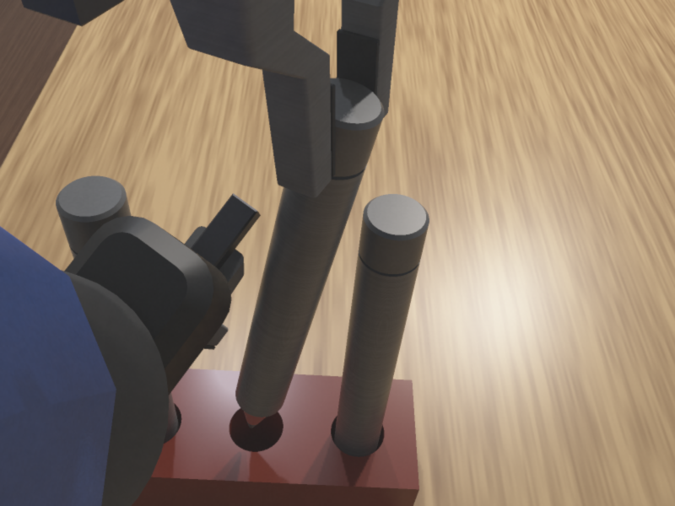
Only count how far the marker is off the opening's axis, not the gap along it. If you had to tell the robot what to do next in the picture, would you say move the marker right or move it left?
I'd say move it right.
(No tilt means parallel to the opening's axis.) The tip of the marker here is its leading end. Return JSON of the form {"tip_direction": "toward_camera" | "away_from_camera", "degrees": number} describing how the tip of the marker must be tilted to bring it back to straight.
{"tip_direction": "toward_camera", "degrees": 2}
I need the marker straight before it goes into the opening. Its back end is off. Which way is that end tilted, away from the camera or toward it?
Toward the camera.
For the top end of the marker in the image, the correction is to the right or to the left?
left
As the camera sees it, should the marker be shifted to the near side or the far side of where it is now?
the far side
